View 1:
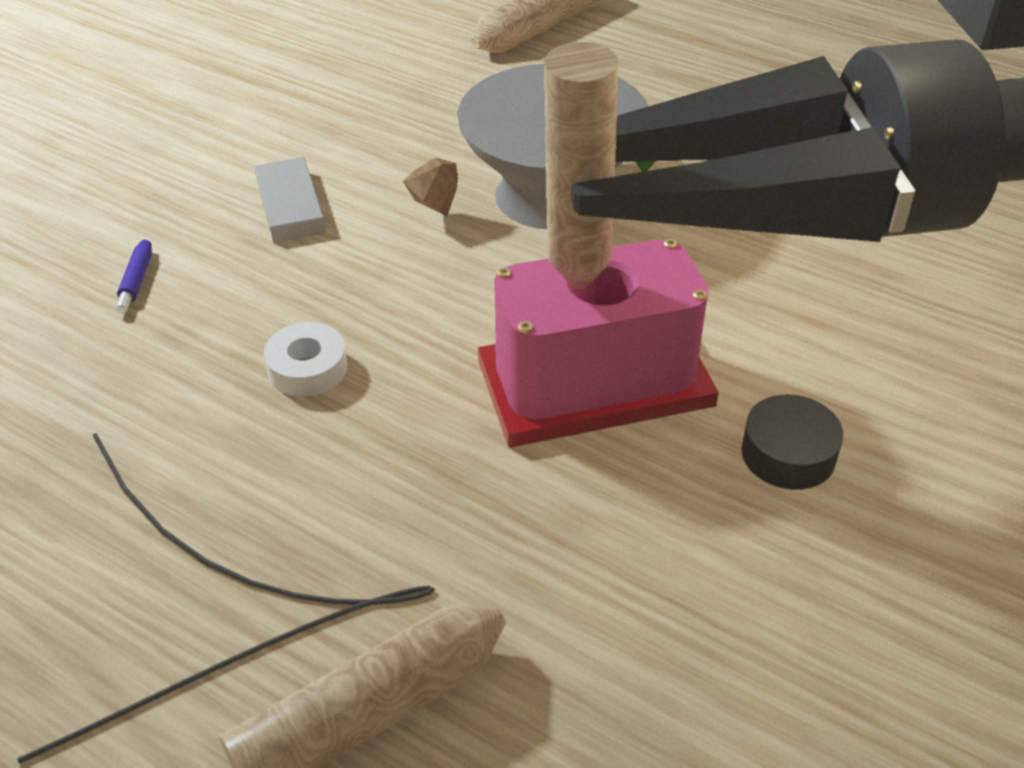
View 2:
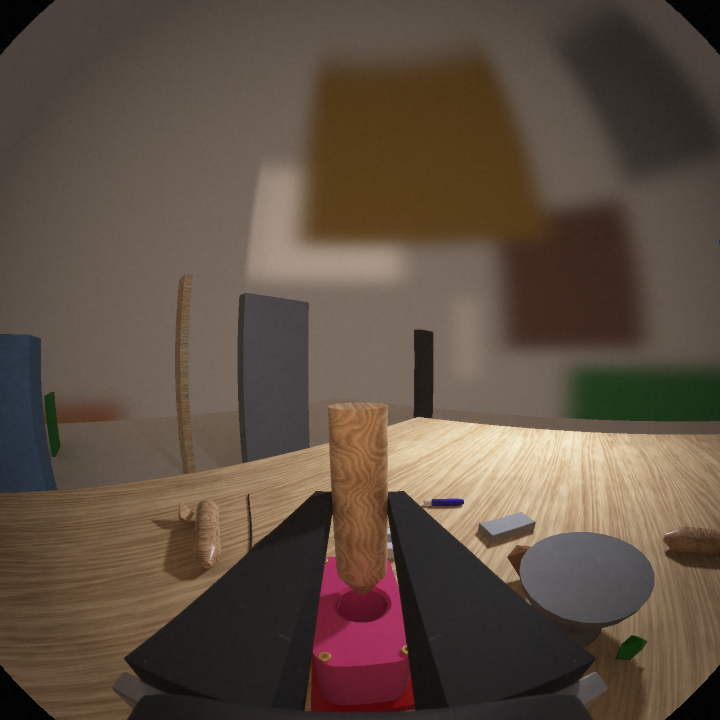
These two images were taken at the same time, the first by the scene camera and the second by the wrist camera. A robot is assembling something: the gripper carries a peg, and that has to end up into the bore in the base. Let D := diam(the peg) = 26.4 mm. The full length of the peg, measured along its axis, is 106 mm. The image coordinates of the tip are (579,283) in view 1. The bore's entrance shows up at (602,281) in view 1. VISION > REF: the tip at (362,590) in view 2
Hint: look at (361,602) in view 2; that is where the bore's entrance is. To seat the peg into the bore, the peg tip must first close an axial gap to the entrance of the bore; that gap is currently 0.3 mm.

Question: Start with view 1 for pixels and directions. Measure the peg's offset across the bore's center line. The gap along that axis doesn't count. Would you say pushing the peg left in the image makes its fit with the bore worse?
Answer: Yes

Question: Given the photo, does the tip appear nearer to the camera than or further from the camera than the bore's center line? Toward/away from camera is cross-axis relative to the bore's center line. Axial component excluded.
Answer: Nearer

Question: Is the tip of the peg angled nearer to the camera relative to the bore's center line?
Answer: No

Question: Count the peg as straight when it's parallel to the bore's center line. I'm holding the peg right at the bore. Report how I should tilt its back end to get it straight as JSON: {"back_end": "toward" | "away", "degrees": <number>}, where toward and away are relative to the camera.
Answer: {"back_end": "away", "degrees": 2}

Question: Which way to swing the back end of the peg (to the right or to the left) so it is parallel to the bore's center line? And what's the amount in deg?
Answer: 2 degrees right

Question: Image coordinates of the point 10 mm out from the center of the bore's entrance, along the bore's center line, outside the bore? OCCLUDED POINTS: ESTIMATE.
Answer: (603,263)

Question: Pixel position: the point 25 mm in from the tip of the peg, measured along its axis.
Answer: (579,237)

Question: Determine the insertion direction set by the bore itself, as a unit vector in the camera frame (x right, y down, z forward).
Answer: [0.01, 0.71, 0.71]

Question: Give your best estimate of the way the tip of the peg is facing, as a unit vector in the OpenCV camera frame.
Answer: [0.04, 0.69, 0.72]

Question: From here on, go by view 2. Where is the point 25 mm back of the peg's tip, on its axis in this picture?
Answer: (361,557)

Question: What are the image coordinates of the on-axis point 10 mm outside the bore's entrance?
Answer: (362,590)

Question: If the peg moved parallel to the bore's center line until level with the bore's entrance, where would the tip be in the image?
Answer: (362,590)

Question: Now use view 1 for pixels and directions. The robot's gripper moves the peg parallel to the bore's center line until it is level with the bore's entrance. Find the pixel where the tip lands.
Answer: (579,283)

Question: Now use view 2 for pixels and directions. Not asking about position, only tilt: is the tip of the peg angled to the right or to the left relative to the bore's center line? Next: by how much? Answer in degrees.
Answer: 1 degree right

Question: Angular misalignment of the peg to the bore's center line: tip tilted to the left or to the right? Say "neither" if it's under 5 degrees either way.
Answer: neither

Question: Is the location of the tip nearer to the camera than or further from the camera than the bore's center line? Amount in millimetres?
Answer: 10 mm further
